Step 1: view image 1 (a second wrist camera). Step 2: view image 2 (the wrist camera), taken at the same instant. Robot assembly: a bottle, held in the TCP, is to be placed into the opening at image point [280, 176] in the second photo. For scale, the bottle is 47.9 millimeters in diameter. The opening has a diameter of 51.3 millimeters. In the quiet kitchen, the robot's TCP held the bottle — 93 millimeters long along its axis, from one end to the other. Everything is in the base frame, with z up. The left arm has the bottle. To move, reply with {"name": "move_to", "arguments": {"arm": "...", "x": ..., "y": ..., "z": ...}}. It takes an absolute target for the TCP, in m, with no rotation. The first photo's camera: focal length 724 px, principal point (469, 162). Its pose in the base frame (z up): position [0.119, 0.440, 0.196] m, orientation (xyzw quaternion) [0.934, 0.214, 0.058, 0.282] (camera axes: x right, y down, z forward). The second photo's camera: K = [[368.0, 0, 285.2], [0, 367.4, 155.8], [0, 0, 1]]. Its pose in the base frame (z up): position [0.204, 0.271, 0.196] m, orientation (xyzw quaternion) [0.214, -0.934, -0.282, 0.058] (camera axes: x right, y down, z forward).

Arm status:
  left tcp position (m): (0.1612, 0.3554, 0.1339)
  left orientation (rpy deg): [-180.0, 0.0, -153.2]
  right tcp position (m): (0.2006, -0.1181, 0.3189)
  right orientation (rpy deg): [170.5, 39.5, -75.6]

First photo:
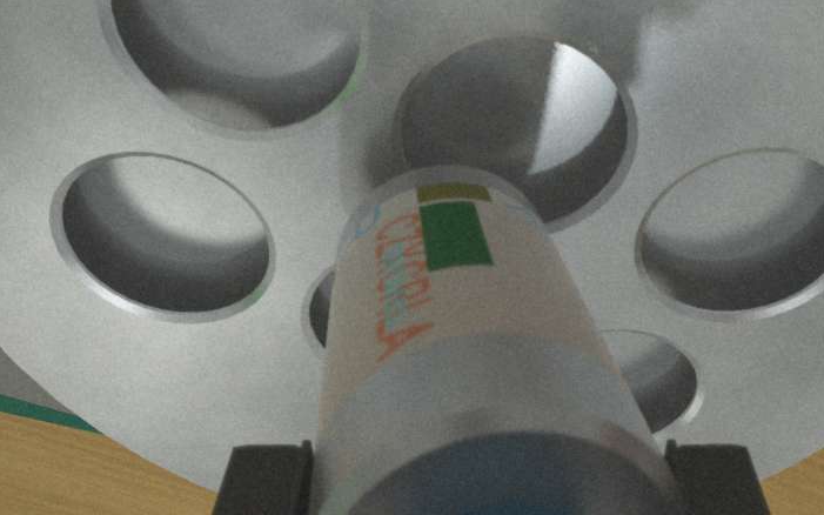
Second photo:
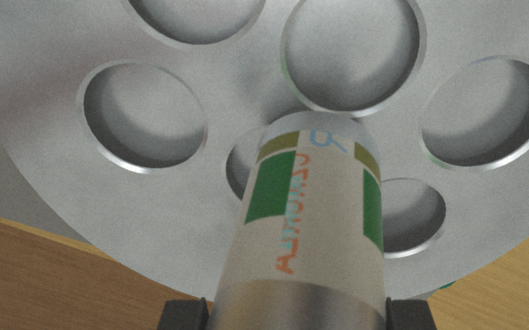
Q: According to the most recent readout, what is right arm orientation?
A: [170.5, 39.5, -75.6]
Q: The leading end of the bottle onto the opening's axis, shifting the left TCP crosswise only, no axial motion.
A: {"name": "move_to", "arguments": {"arm": "left", "x": 0.1659, "y": 0.3820, "z": 0.1339}}
